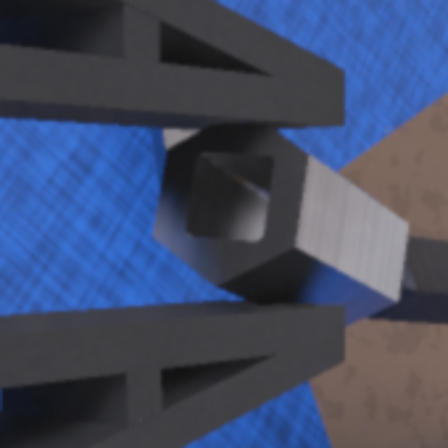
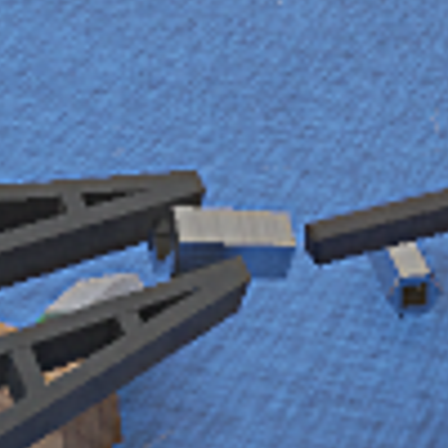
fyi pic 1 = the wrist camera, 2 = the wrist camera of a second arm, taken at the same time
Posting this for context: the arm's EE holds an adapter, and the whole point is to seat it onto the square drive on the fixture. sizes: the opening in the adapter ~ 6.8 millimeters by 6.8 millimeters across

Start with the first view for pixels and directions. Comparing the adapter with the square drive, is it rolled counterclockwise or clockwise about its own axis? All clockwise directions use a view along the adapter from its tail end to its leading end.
Clockwise
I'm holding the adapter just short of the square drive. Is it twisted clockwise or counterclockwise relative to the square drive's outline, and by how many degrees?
Clockwise, 30 degrees.
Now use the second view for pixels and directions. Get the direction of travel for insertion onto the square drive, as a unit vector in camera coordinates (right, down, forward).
[0.91, -0.22, 0.35]
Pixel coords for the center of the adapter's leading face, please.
[278, 246]
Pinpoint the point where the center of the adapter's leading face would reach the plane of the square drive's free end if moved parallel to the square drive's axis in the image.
[307, 239]
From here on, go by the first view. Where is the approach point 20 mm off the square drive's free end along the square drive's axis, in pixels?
[230, 260]
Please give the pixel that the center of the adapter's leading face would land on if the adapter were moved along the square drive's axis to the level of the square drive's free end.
[379, 263]
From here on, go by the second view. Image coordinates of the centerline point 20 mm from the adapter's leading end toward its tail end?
[180, 242]
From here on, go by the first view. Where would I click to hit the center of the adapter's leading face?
[341, 258]
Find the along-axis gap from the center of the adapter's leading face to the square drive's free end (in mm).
5.7 mm
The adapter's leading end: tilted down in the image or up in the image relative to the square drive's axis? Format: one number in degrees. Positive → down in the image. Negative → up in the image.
9
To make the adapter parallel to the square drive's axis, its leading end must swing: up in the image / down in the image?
Up
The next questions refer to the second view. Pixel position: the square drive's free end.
[309, 245]
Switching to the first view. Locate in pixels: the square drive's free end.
[376, 275]
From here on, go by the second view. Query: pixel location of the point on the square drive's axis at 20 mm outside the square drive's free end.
[208, 271]
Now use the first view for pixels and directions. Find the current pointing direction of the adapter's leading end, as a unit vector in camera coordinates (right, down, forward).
[0.39, 0.19, 0.90]
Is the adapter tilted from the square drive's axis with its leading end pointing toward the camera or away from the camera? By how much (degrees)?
Away, 16°
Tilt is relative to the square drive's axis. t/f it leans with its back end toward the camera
true
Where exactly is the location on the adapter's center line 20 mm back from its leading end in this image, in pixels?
[248, 206]
